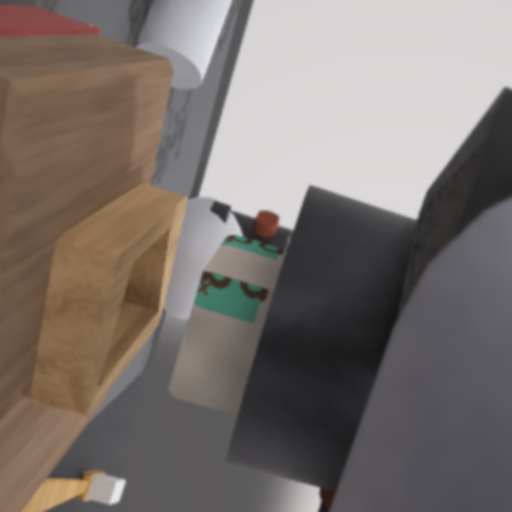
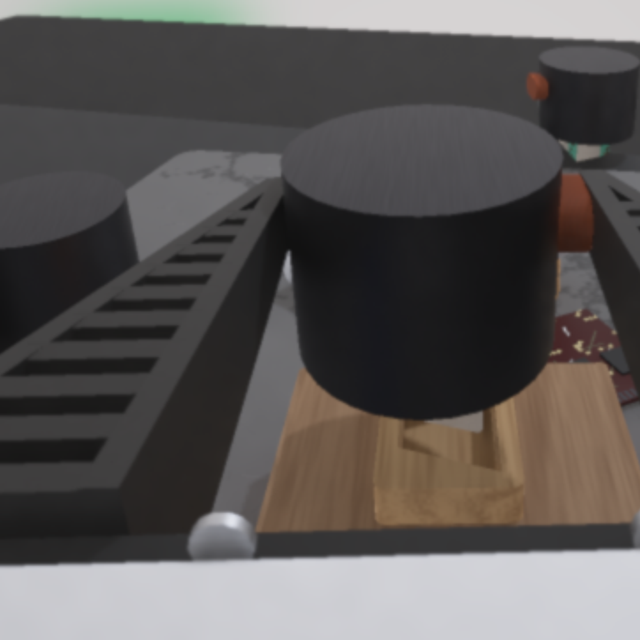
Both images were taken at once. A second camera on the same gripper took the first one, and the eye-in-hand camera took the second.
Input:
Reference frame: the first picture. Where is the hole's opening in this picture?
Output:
(142, 295)

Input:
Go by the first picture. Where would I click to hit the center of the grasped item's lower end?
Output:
(203, 300)

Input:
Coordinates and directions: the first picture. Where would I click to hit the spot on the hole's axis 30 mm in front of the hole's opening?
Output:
(305, 343)

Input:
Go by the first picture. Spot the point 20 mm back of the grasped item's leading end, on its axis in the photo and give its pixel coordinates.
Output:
(314, 334)

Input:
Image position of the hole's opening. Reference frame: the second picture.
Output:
(447, 408)

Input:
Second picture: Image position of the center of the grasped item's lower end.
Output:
(427, 376)

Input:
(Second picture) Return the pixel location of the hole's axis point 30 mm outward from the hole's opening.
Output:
(445, 283)

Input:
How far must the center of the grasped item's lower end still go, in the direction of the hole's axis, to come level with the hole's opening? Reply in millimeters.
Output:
11 mm

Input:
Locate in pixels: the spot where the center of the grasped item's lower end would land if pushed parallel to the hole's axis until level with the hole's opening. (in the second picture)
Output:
(429, 420)

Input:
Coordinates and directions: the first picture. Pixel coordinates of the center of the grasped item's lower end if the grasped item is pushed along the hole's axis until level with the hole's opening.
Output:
(140, 282)

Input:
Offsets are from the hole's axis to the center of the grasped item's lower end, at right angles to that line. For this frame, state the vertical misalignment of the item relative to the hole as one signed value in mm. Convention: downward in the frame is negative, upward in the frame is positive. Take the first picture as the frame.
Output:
+2 mm

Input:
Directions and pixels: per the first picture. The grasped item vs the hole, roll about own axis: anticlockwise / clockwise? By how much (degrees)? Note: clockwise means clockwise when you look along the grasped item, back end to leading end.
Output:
1° anticlockwise

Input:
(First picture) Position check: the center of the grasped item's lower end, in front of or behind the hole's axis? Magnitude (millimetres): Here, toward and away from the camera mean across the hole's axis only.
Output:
5 mm in front

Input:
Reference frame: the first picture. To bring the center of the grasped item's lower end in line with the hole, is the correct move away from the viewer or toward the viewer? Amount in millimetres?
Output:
5 mm away

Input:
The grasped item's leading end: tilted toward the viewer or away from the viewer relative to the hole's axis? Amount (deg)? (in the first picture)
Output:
1° toward
